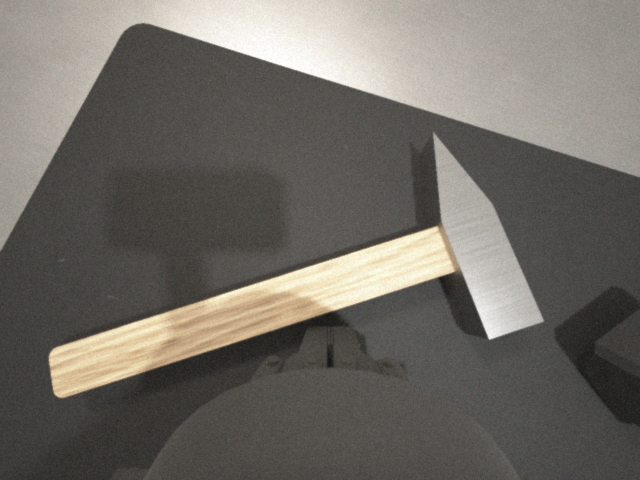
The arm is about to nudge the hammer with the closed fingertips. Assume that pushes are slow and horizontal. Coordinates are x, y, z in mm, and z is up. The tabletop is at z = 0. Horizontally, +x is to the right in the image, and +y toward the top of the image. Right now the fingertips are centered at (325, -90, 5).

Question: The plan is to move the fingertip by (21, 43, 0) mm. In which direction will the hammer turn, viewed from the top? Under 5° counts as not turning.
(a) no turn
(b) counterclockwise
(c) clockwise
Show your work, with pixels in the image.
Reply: The push goes from (330, 337) to (372, 245).
In the image, it goes mostly up.
The center of mass is at (444, 256). Projected to the push's height, it's at (439, 257).
The push's line passes left of the center of mass.
Pushing up, left of the center of mass, turns it clockwise.
Answer: c

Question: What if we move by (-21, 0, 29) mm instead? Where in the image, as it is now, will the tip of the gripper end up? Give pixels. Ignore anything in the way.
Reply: (276, 345)

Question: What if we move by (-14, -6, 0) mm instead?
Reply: (301, 351)
